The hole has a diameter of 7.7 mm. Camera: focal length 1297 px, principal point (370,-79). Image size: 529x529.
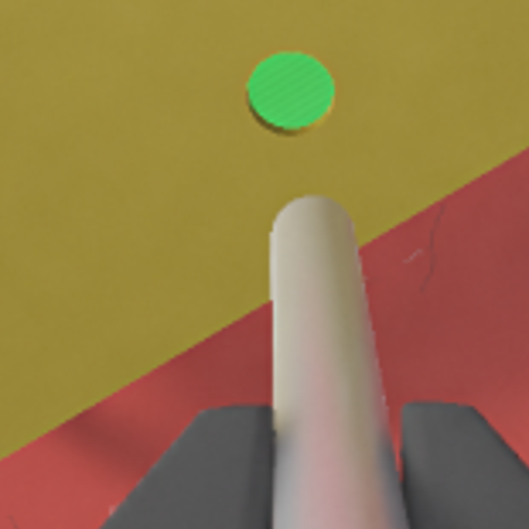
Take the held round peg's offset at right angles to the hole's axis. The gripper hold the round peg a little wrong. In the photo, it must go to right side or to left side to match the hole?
Left side
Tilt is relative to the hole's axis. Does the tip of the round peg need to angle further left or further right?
Further right
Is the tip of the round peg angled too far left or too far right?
Too far left
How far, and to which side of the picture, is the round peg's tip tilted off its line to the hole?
2.4° to the left
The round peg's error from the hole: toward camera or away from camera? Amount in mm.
Away from camera, 0.8 mm.
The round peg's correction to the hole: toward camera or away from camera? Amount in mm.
Toward camera, 0.8 mm.
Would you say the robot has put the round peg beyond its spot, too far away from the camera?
Yes
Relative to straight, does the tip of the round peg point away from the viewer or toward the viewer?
away
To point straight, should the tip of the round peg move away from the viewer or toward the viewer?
toward
